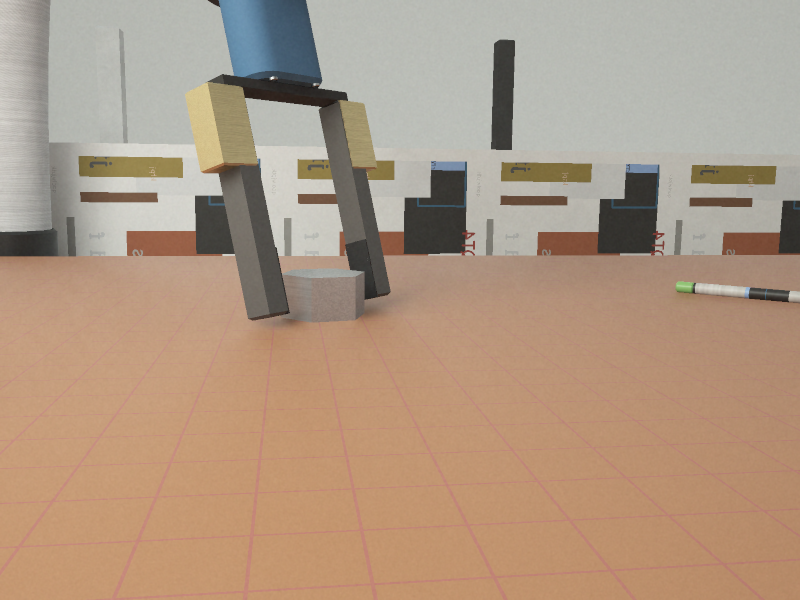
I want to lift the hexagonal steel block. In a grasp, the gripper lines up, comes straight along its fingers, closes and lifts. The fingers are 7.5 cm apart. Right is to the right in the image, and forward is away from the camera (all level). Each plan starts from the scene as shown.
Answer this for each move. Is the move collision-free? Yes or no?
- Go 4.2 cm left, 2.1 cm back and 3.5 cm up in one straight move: No
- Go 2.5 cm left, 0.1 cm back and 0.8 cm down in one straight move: No
